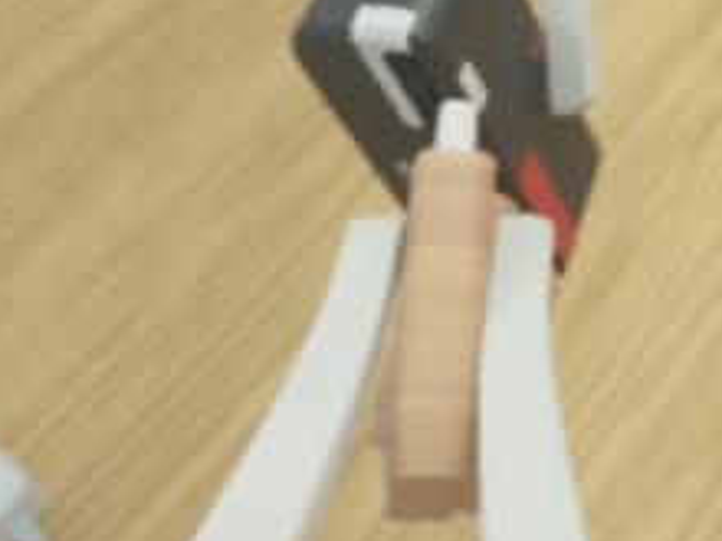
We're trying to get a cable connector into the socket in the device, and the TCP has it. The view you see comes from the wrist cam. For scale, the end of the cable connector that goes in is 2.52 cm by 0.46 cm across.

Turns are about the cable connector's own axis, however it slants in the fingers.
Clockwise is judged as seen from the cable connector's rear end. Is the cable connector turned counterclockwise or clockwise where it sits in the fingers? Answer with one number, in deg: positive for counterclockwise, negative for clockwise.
-11

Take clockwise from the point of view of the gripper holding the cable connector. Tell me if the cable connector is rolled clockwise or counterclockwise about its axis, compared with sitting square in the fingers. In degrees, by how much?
clockwise, 11 deg

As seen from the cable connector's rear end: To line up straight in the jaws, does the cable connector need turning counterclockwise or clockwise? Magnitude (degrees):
counterclockwise, 11 deg
